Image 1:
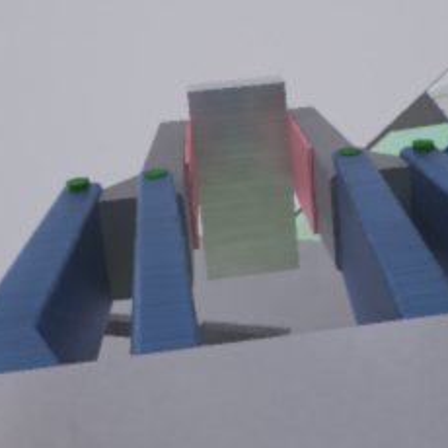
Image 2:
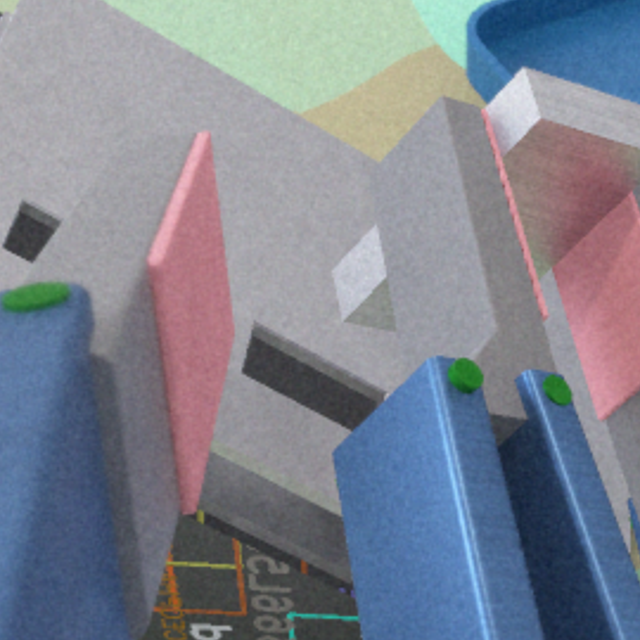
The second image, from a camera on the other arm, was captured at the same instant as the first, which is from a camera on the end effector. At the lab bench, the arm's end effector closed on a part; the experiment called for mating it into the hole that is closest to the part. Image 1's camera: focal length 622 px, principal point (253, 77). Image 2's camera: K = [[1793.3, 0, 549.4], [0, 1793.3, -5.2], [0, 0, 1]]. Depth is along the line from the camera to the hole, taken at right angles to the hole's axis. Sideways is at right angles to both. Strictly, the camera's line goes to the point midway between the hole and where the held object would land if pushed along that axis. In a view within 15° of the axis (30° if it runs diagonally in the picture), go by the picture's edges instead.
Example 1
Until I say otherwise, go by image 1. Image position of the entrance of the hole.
(240, 335)
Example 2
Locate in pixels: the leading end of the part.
(252, 266)
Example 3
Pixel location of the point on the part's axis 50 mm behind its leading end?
(236, 97)
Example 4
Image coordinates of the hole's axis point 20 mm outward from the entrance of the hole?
(234, 272)
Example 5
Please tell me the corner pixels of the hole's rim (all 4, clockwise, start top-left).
(203, 320), (290, 328), (281, 352), (189, 343)
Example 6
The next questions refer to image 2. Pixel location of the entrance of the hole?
(316, 383)
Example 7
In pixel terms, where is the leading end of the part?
(401, 309)
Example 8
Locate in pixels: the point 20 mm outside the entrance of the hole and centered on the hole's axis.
(381, 319)
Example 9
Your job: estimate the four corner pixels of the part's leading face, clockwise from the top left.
(332, 270), (456, 297), (469, 347), (342, 321)
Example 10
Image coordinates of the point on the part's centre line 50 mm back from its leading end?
(581, 128)
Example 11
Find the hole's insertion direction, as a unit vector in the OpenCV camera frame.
[-0.60, 0.63, 0.49]
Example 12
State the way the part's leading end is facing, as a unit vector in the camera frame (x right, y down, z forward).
[-0.60, 0.65, 0.47]
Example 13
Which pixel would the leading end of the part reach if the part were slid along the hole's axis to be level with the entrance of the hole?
(339, 369)
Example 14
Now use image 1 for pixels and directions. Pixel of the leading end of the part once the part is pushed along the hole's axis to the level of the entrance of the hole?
(257, 325)
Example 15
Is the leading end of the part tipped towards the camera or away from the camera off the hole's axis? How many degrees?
Towards, 1.1°
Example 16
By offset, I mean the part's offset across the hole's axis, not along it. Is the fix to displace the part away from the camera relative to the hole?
No
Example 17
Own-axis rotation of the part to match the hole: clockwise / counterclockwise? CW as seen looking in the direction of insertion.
Clockwise
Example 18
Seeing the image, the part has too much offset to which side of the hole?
The right
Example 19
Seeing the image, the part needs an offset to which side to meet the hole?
The left
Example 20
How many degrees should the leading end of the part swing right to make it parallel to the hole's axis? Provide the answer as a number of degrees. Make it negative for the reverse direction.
0.0
